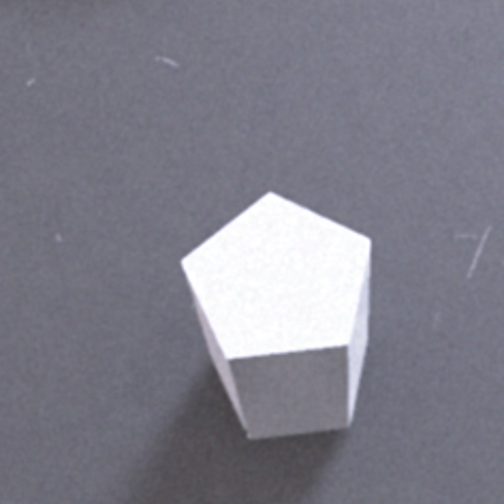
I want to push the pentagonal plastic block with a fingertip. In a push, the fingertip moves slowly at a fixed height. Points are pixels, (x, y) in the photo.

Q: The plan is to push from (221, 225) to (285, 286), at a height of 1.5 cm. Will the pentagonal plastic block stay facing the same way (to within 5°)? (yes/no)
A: no
